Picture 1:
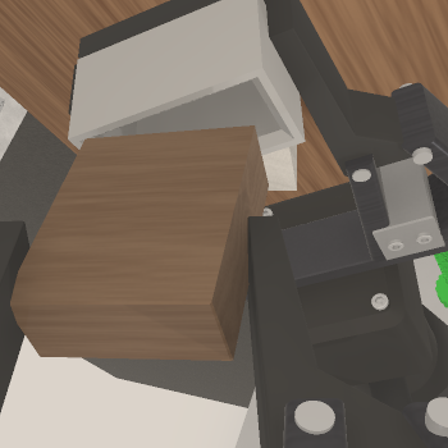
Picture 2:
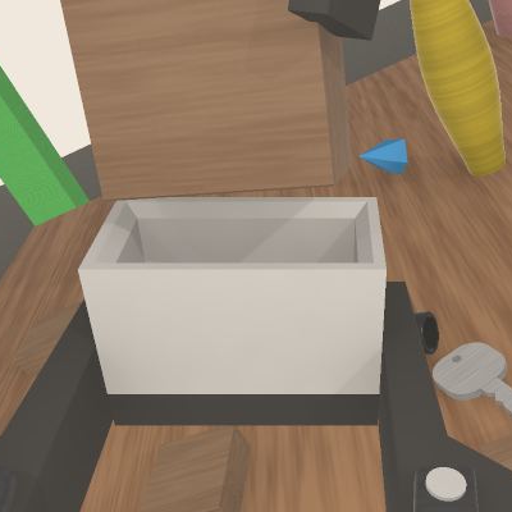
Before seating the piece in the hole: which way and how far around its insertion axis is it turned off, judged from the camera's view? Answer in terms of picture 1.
clockwise 11°

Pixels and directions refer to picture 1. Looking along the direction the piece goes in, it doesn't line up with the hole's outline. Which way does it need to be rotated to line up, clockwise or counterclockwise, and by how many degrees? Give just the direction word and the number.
counterclockwise 11

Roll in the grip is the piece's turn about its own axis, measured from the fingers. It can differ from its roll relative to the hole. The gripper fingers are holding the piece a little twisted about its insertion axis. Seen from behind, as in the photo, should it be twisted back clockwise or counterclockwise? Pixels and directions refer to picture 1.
Clockwise

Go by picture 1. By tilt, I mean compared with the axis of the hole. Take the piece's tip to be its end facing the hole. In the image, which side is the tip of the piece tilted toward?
Right

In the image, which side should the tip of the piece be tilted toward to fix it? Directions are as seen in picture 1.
Left

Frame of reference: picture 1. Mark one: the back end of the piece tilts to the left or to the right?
left

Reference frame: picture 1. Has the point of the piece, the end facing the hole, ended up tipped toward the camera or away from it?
Away from it

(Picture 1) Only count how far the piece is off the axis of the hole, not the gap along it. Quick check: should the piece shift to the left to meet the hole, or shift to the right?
It should shift to the right.

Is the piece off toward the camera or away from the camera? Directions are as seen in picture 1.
toward the camera
